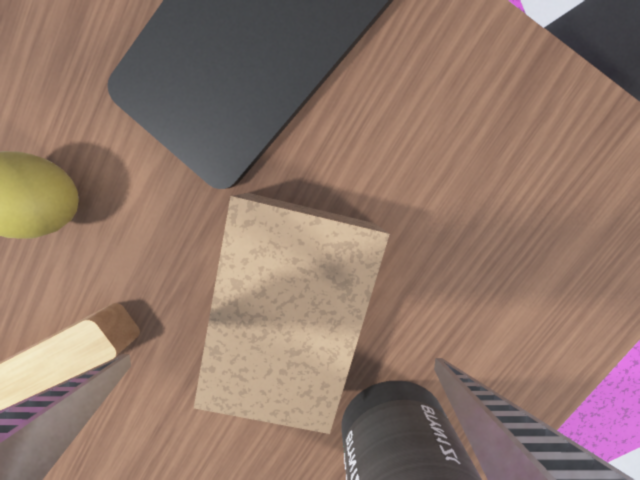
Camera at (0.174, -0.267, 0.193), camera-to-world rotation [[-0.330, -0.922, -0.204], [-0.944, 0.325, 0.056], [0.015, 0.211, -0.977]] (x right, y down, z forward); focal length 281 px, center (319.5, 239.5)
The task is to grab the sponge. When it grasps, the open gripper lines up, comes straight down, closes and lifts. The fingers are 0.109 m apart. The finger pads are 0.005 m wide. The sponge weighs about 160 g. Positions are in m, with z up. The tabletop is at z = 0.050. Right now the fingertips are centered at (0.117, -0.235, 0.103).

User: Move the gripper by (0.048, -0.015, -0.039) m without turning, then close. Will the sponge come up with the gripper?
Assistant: No

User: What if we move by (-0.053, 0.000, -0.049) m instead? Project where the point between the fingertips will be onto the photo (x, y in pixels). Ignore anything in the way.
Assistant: (326, 384)

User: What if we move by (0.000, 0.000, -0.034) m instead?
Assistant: (292, 316)

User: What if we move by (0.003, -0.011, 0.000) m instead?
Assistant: (310, 345)

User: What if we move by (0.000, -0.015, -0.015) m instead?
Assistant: (321, 327)

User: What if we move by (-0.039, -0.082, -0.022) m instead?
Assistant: (493, 349)

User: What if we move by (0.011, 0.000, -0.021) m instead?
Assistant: (280, 309)
